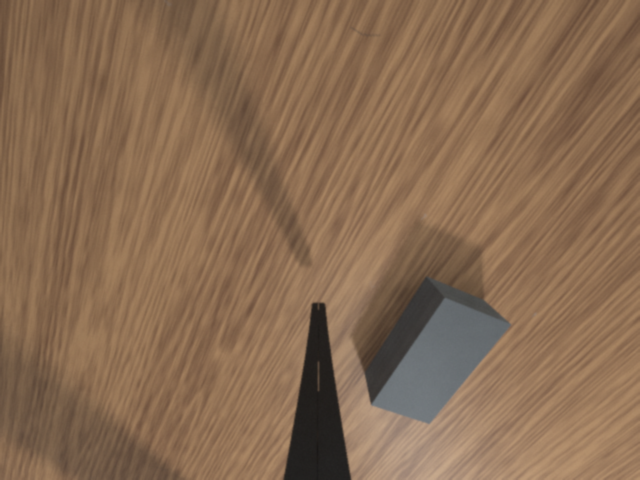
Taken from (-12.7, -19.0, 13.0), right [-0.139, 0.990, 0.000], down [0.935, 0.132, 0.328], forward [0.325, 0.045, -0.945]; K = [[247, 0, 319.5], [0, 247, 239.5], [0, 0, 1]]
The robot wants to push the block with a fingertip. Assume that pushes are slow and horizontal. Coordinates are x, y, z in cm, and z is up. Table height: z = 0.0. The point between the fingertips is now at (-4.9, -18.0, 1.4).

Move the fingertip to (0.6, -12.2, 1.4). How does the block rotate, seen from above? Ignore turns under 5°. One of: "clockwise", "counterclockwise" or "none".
counterclockwise

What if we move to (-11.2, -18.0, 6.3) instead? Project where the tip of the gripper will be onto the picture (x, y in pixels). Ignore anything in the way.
(348, 216)

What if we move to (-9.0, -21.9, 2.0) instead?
(248, 227)

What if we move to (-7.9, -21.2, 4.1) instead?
(249, 272)

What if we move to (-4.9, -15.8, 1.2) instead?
(357, 308)
